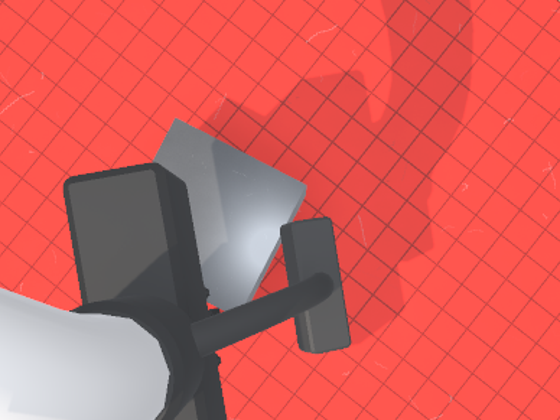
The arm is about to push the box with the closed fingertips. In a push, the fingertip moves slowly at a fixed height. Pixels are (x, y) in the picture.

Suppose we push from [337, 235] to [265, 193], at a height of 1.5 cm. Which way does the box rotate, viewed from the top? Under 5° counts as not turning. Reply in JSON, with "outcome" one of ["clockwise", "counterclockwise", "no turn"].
{"outcome": "counterclockwise"}
